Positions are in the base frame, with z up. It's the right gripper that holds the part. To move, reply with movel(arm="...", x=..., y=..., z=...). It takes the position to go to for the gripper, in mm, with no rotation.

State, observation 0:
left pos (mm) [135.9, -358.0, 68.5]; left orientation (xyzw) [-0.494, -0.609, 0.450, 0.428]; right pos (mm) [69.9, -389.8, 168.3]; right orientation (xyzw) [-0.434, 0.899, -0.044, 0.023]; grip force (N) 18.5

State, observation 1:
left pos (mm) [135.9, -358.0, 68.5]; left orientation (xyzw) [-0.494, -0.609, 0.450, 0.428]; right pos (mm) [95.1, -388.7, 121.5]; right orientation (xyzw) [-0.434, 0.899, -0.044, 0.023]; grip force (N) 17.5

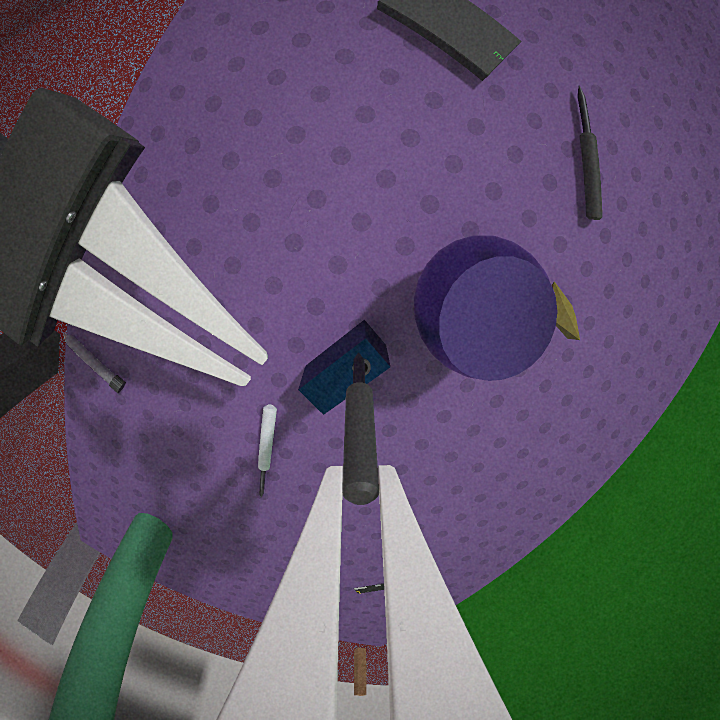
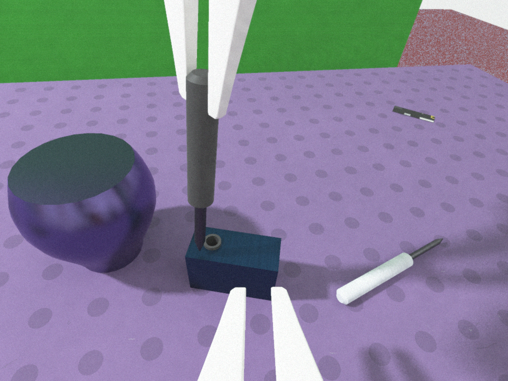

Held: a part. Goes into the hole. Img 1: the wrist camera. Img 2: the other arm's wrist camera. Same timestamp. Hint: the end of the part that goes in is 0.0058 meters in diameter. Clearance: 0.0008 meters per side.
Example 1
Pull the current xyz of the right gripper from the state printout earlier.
[95.1, -388.7, 121.5]
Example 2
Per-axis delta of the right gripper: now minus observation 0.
[25.2, 1.1, -46.8]
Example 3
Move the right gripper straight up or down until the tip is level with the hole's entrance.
movel(arm="right", x=95.1, y=-388.7, z=120.2)
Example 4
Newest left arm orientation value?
[-0.494, -0.609, 0.450, 0.428]
